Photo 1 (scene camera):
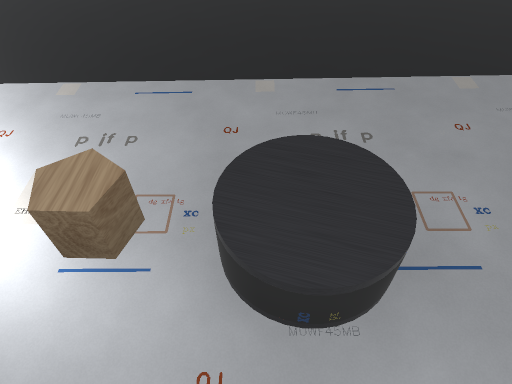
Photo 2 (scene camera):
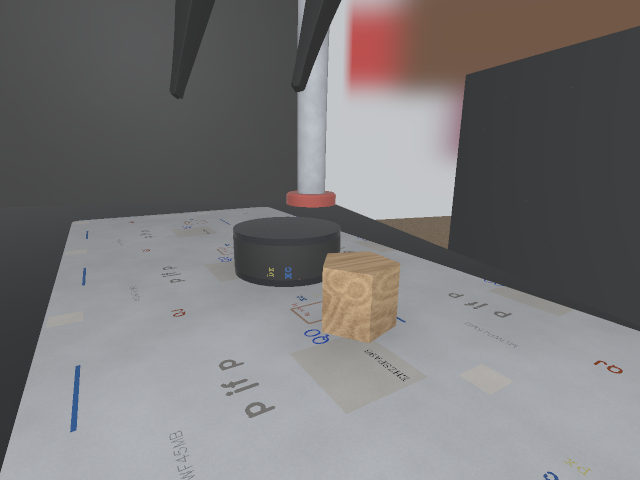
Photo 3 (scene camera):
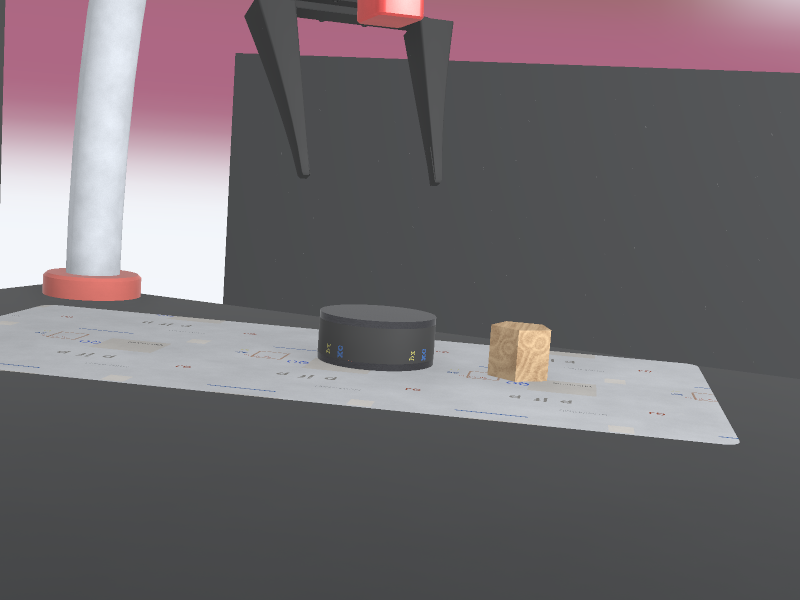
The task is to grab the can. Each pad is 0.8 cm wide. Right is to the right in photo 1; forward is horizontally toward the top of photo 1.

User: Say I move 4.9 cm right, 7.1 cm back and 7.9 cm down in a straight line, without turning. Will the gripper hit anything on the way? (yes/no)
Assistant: no
